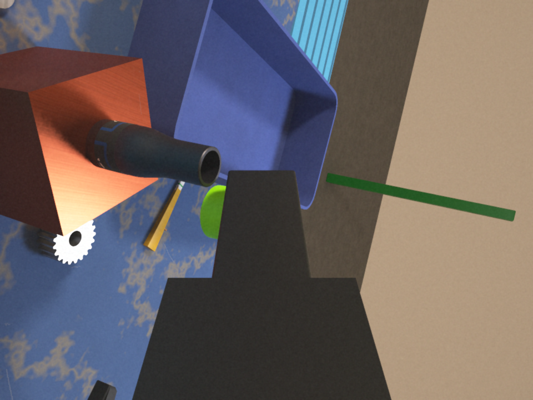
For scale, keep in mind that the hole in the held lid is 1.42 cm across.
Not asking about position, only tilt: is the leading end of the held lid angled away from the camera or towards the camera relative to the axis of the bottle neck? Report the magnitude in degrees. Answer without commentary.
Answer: 2.3 degrees away

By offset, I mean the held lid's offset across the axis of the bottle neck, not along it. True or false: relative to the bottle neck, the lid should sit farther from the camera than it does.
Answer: False

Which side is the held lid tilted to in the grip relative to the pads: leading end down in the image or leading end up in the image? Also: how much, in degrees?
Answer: Hard to tell from this view: probably between 30.0 degrees up and 11.0 degrees down. A closer look or another angle would help.

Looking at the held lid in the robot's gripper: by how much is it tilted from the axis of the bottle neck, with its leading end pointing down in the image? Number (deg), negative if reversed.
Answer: +3.8
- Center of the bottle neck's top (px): (210, 167)
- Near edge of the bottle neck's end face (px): (199, 163)
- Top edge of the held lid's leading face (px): (220, 185)
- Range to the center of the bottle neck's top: 15.4 cm
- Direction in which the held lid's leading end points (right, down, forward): [-0.87, -0.14, 0.47]

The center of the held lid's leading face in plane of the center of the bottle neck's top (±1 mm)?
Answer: Yes
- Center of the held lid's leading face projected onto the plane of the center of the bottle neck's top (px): (213, 210)
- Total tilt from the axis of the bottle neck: 4.5 degrees
